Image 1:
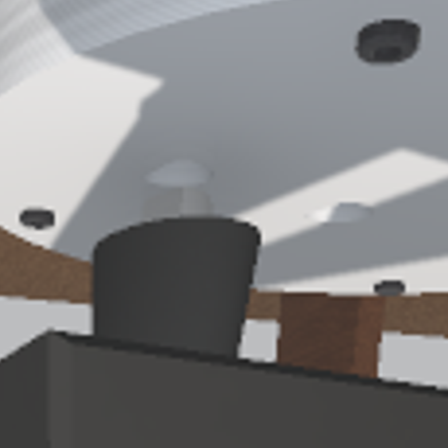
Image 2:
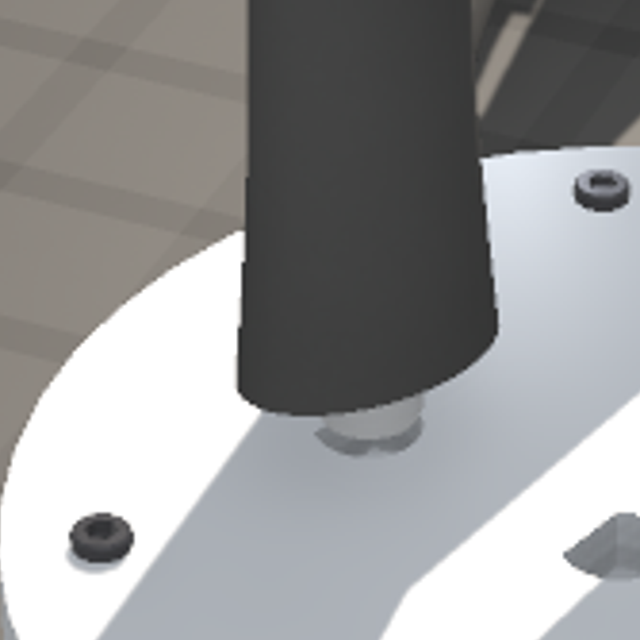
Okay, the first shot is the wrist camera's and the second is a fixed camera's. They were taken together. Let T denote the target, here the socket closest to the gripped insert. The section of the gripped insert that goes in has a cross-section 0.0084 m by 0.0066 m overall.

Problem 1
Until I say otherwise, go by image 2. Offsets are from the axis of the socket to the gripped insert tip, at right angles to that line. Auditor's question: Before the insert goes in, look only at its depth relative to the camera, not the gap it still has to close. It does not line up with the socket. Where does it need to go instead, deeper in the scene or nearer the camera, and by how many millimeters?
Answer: Deeper in the scene, 1.7 mm

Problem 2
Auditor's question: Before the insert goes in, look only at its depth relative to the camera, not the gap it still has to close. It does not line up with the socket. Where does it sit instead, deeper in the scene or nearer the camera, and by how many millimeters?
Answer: Nearer the camera, 1.7 mm

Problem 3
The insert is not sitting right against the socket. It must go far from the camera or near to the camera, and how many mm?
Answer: Far from the camera, by 1.7 mm.

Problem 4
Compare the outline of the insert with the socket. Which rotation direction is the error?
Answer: Clockwise

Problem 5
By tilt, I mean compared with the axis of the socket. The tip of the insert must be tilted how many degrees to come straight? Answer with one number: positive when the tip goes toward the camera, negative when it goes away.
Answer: -5°

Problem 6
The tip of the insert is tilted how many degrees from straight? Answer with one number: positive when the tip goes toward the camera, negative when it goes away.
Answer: +5°
